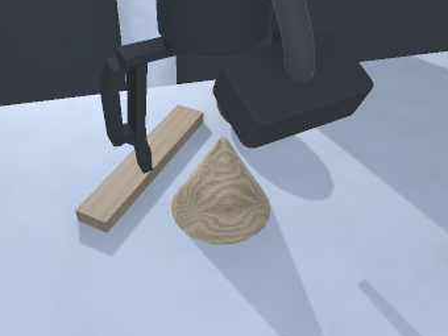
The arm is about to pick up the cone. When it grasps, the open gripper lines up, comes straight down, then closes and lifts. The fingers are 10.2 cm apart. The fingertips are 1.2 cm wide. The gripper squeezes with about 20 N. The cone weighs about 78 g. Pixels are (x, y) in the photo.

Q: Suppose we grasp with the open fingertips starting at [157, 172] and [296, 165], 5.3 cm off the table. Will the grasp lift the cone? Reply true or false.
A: false
